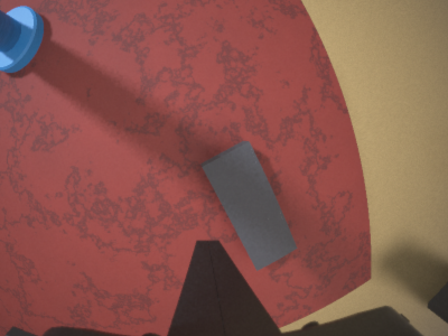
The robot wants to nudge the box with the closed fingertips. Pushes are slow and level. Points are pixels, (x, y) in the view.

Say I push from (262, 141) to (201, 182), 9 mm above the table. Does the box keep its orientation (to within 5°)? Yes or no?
No
